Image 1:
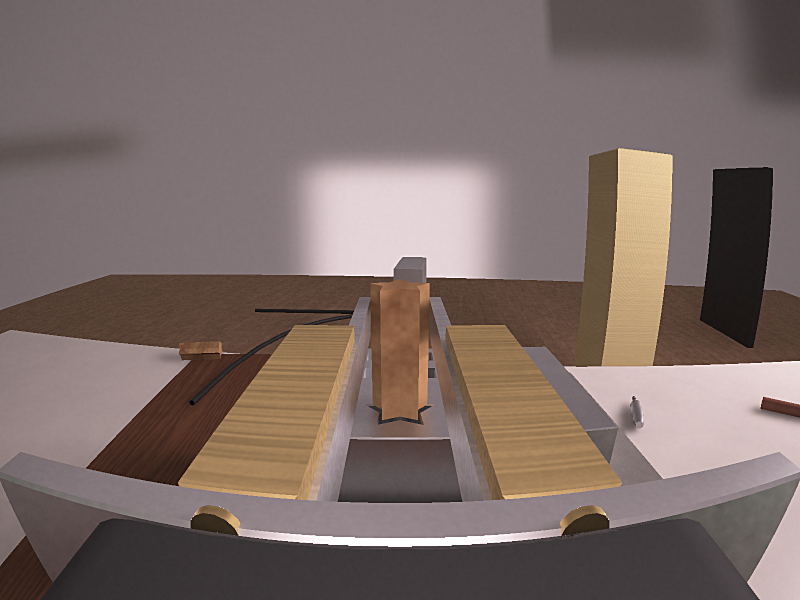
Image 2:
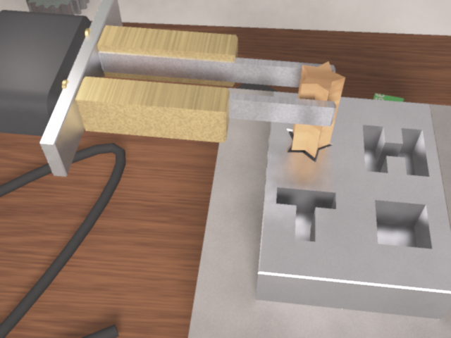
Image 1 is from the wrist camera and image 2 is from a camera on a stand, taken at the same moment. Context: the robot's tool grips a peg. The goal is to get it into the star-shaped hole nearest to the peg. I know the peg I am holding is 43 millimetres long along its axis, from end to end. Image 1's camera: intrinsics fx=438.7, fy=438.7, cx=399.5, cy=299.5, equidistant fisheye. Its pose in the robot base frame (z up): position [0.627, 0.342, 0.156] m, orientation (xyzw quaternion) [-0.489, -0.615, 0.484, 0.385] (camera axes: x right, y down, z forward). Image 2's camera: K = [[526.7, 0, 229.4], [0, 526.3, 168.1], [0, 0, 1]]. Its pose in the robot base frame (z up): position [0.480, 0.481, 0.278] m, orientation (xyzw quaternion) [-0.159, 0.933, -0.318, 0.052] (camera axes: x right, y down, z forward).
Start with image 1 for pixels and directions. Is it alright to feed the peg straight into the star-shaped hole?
Yes. It's lined up and straight, so push it straight in.

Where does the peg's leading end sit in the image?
(399, 408)

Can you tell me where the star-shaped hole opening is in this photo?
(400, 409)

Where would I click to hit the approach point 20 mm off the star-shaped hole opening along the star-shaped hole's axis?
(400, 355)

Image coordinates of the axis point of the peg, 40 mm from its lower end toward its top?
(399, 293)

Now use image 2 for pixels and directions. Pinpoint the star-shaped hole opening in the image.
(307, 142)

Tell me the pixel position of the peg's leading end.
(308, 142)

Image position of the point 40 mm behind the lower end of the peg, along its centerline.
(320, 80)

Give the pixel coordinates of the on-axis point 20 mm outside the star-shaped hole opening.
(313, 113)

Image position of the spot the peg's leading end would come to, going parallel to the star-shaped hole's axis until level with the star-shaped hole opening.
(308, 142)

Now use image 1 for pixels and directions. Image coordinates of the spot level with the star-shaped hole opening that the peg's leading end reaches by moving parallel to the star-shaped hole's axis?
(399, 409)
